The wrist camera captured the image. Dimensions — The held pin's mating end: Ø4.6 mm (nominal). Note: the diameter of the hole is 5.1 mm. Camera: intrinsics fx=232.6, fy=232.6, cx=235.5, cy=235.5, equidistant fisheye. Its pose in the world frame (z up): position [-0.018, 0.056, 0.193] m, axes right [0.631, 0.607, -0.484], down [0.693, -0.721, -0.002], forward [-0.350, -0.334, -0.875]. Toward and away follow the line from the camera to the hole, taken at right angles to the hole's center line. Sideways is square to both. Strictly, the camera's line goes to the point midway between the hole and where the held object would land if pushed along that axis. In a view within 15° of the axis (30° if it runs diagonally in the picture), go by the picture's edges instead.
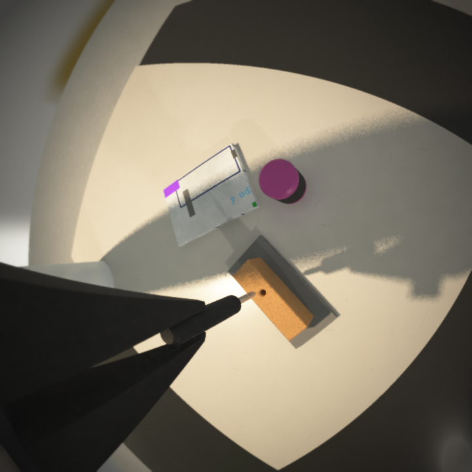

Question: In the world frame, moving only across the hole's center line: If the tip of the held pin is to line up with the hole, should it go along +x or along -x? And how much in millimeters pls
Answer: 2.4 mm +x
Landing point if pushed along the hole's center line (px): (262, 289)
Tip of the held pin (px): (255, 292)
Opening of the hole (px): (262, 292)
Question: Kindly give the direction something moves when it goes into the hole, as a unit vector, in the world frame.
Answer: [0.00, 0.00, -1.00]
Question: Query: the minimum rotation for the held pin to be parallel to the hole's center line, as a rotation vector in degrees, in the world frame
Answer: [0, 0, 0]
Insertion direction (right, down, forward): [0.48, 0.00, 0.88]
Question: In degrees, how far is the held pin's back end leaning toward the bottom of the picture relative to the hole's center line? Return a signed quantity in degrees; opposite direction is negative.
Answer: 0
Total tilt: 0°
